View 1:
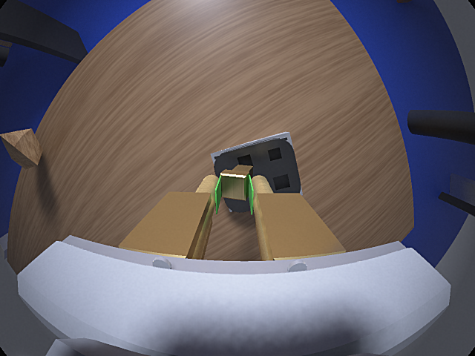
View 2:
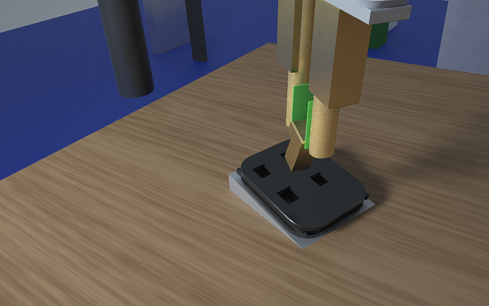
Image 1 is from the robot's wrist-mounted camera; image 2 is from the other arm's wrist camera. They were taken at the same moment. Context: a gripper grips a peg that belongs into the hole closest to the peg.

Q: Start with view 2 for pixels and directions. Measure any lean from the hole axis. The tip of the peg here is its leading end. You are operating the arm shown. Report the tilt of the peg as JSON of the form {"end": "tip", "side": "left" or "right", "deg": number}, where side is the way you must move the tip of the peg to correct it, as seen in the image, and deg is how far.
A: {"end": "tip", "side": "right", "deg": 8}
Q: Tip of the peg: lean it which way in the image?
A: Right
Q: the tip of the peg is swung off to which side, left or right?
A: left
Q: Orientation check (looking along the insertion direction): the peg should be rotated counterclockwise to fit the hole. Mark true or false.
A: True
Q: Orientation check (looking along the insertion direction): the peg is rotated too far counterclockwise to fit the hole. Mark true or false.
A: False
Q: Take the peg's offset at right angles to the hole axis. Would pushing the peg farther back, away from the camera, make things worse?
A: Yes
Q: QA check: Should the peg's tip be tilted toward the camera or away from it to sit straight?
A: The tip should be tilted 9° toward the camera.
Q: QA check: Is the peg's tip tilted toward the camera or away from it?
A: The tip is tilted 9° away from the camera.
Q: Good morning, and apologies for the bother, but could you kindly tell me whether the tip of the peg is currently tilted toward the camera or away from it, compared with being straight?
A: Away
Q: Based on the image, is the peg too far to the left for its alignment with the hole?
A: No
